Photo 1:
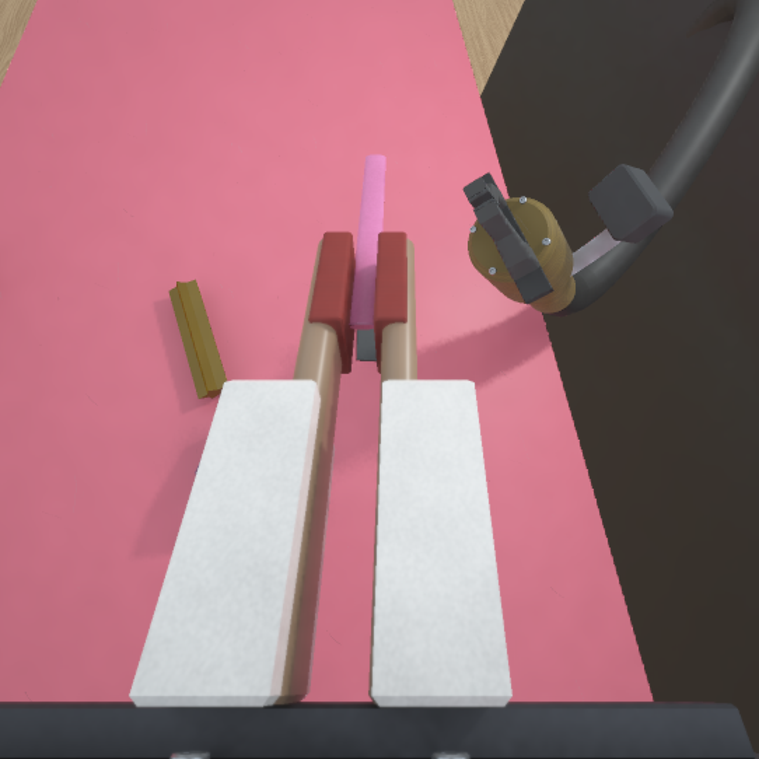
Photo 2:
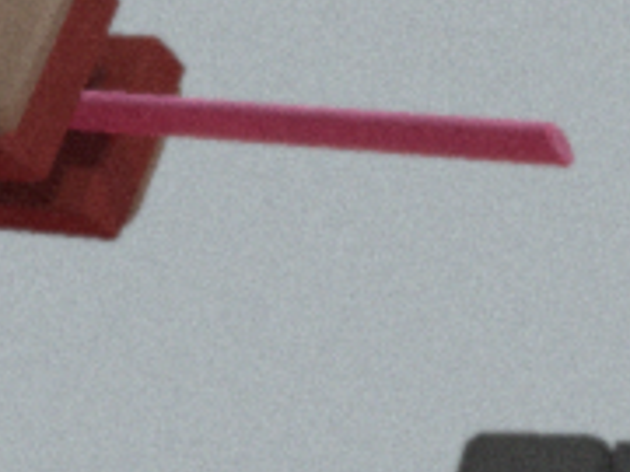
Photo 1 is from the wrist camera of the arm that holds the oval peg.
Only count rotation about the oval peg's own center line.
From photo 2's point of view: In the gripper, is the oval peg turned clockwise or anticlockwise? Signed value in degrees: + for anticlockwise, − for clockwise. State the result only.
0.0
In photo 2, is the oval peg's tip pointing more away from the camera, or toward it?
toward
